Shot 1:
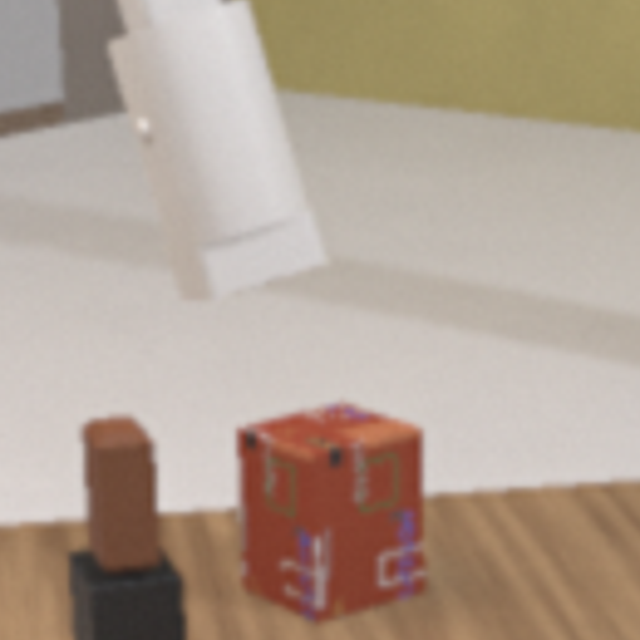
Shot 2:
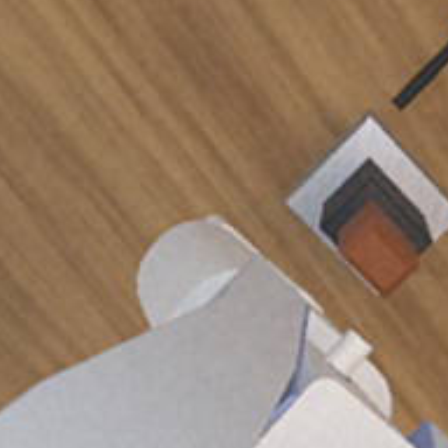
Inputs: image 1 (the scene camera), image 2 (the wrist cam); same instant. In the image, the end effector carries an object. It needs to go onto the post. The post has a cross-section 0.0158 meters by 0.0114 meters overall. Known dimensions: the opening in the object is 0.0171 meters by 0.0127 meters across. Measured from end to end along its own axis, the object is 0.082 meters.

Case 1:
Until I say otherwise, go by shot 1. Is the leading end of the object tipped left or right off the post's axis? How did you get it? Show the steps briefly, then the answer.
Leading end at (252, 281)
50 mm back along its center line: (175, 21)
If it were straight, that would be at (242, 11)
The difference has a component of 67.5 px left
At about 5.49 px/mm, that's 67.5 / 5.49 = 12.3 mm
Its tail end leans asin(12.3 / 50) = 14° that way, so its leading end points right
Answer: right
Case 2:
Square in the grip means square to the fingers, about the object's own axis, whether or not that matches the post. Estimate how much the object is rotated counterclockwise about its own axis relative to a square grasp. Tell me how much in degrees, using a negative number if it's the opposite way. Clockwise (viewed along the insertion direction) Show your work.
Across its leading end, its midline runs from (195, 300) to (309, 263)
Square in the fingers, that would run from (194, 300) to (310, 263)
So it's rolled about 2° counterclockwise
Answer: 2
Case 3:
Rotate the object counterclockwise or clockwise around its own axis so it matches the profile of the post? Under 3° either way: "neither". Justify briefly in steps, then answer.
Across its leading end, its midline runs from (195, 300) to (309, 263)
Matched to the post, that would run from (195, 300) to (310, 263)
So it's rolled about 1° counterclockwise
Answer: neither
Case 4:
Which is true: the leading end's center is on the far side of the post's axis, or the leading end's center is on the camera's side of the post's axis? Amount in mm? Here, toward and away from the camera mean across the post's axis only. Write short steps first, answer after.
Shot 1: leading end at (252, 281), post at (117, 424)
Shot 2: leading end at (226, 299), post at (378, 261)
Let g be the gap along the axis, d the offset away from shot 1's camera, and s the offset to the right in shot 1
s ≈ 27.0 mm
In shot 1 it looks 25.3 mm out along the axis: 0.96 g + 0.28 d - 0.01 s = 25.3
In shot 2 it looks 4.6 mm out along the axis: 0.22 g + 0.88 d + 0.42 s = 4.6
Solving: g = 31.1 mm, d = -15.4 mm
Answer: 15.4 mm to the camera's side
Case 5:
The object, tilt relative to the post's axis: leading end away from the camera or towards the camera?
towards
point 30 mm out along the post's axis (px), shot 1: (109, 275)
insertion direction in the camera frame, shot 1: [0.04, 0.95, 0.30]
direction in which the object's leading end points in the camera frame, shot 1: [0.29, 0.95, 0.14]
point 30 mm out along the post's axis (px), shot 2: (381, 294)
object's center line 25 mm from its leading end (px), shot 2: (251, 334)
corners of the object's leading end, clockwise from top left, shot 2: (213, 210), (312, 299), (238, 381), (135, 298)
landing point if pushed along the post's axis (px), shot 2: (242, 263)
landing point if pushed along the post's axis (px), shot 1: (258, 441)
